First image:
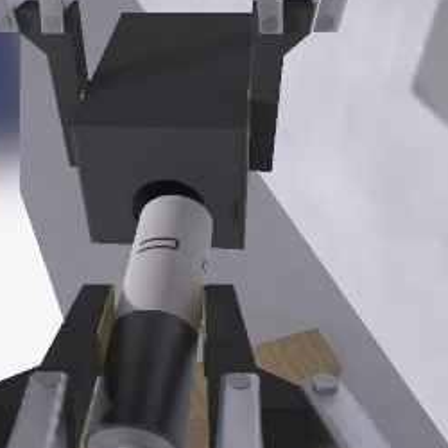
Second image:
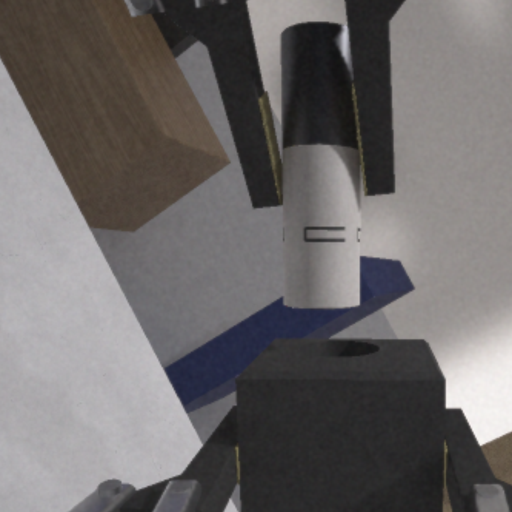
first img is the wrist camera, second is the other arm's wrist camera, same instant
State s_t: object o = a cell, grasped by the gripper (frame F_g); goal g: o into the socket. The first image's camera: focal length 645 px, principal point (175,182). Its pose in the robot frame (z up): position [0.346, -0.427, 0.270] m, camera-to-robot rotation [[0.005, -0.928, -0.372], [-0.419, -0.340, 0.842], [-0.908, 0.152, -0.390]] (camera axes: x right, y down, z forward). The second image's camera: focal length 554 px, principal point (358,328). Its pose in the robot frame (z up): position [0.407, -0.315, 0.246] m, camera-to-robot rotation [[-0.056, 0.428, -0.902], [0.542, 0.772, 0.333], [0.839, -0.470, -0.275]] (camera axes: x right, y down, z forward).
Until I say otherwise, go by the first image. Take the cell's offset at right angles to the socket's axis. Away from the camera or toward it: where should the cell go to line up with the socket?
Away from it

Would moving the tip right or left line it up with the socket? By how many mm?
left, 3 mm

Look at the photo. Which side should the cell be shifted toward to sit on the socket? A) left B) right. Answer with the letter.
A
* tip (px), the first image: (176,222)
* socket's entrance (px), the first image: (169,210)
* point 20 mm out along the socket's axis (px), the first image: (160,254)
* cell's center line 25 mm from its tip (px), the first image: (164,287)
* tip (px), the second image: (321,305)
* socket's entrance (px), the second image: (339,348)
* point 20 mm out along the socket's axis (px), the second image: (338,280)
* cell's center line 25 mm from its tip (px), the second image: (321,213)
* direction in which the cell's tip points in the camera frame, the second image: [-0.01, 0.99, 0.14]
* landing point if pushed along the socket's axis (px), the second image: (322,353)
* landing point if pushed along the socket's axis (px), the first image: (181,193)
